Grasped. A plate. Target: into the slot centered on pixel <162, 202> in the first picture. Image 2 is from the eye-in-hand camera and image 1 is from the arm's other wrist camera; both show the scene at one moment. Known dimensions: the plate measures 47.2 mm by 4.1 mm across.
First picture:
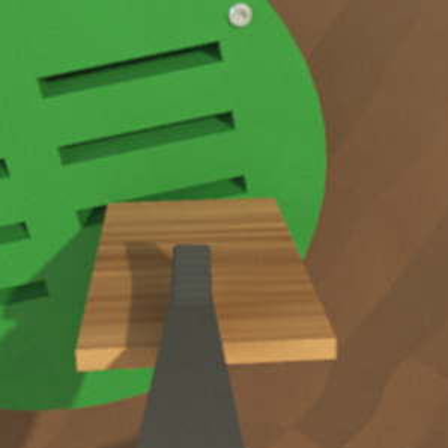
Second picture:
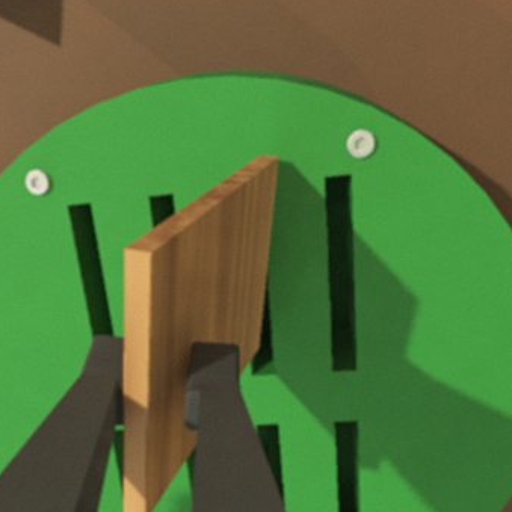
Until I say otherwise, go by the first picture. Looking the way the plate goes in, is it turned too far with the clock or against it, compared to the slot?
With it
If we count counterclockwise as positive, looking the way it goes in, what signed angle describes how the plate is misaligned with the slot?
-10°
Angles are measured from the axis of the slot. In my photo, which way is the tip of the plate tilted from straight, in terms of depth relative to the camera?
Away from the camera
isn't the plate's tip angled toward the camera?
no
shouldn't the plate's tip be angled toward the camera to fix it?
yes
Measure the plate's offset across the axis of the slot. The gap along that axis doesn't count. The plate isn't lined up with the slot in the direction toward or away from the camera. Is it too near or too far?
Too far
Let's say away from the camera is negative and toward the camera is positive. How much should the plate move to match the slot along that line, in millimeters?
+1.0 mm
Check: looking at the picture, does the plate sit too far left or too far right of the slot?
Too far right
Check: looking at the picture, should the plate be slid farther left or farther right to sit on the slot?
Farther left
